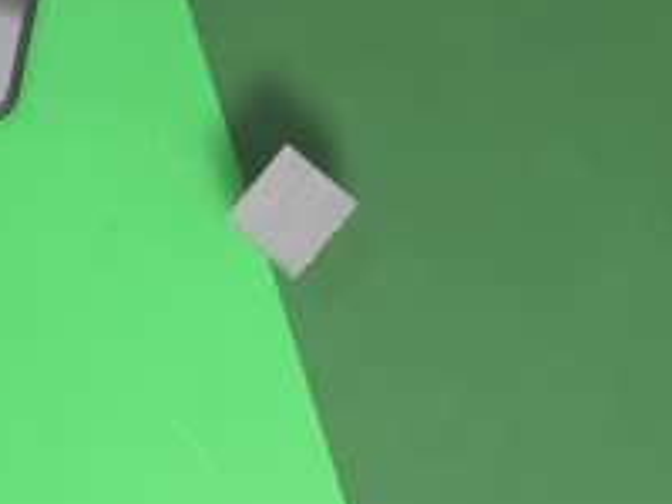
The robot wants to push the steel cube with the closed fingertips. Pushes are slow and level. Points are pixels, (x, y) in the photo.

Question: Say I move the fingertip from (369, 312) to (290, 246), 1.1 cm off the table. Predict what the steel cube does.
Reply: It slides, and turns clockwise by about 50° (seen from above).
